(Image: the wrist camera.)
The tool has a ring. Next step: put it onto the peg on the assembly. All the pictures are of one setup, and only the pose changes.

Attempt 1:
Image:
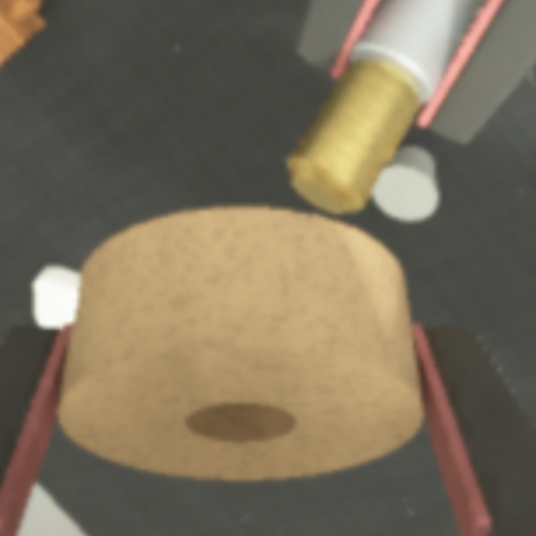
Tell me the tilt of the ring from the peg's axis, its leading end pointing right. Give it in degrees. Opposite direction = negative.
-29
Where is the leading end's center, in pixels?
[242, 293]
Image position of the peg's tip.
[317, 195]

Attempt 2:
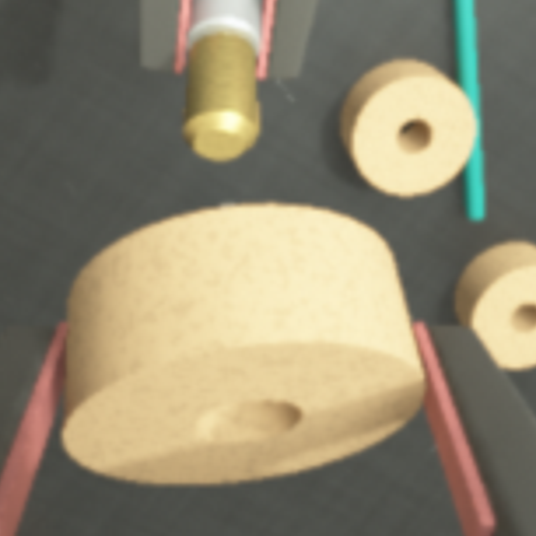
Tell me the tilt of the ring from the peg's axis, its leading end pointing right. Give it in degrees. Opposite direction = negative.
-7
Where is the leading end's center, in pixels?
[234, 293]
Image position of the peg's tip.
[219, 144]

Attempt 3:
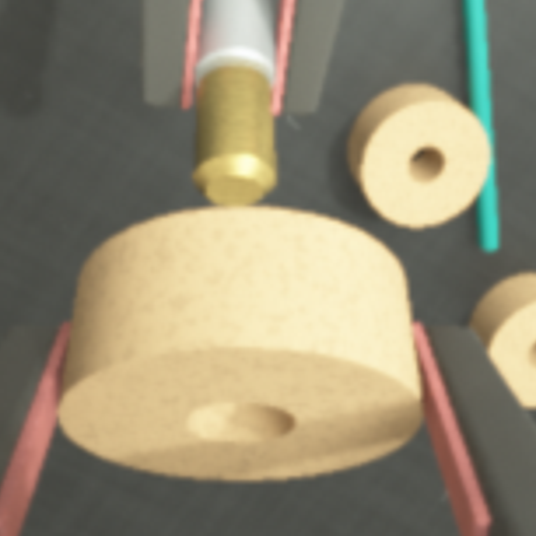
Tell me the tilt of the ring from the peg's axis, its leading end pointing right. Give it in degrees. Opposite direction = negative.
1
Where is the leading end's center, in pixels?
[242, 293]
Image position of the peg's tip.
[234, 191]

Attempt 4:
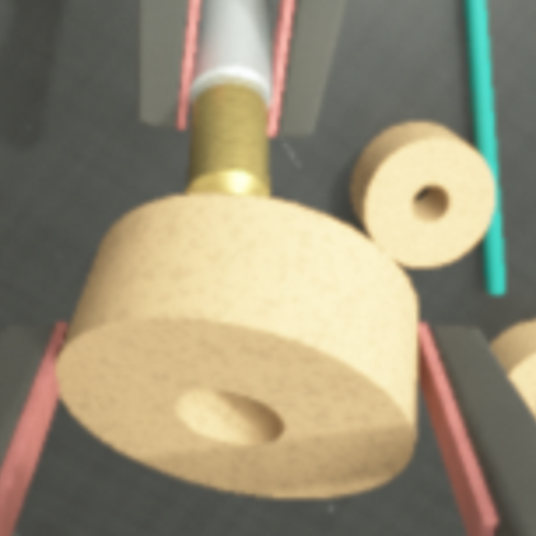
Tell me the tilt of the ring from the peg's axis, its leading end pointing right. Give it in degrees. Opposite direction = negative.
10
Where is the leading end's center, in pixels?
[253, 295]
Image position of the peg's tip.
[227, 209]

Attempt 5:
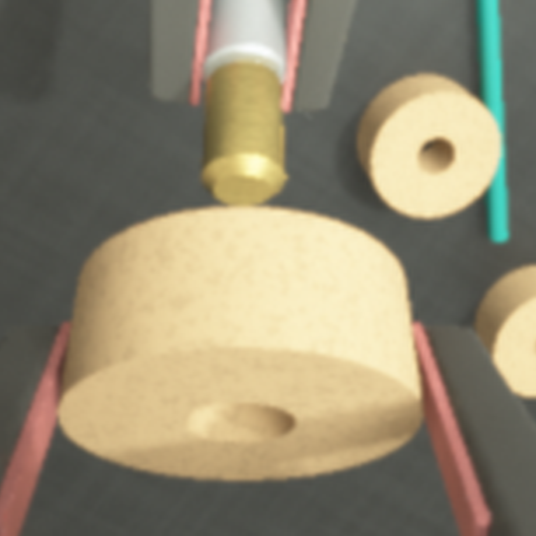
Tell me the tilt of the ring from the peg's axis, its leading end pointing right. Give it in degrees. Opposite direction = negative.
0
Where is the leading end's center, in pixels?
[242, 293]
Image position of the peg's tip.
[243, 190]

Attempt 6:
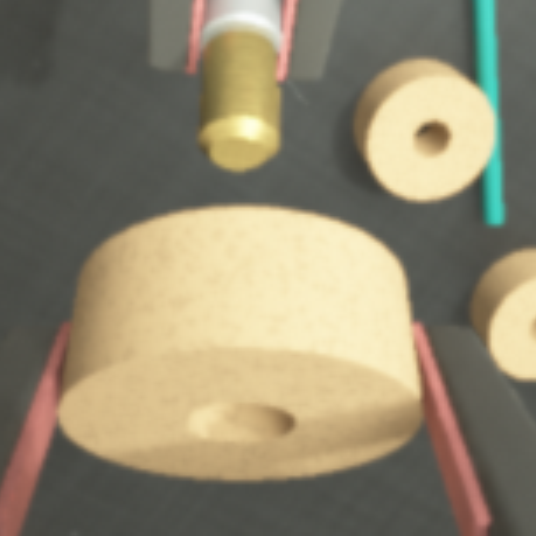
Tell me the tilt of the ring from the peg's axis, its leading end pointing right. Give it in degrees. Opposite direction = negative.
0
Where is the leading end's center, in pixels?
[242, 293]
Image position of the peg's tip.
[238, 153]

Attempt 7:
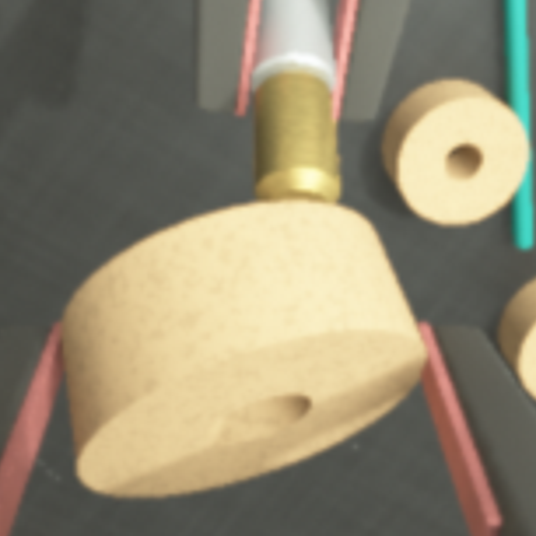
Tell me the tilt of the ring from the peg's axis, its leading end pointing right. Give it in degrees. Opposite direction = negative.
-16
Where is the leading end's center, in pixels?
[225, 294]
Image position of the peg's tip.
[297, 205]

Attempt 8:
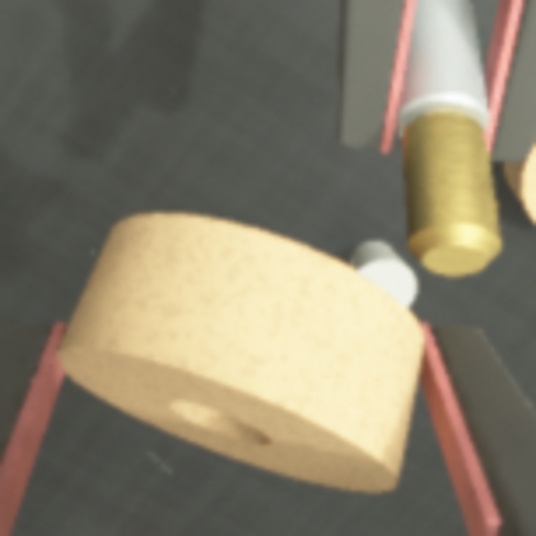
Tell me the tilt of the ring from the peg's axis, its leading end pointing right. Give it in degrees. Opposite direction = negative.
14
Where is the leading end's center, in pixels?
[261, 293]
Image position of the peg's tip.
[455, 260]
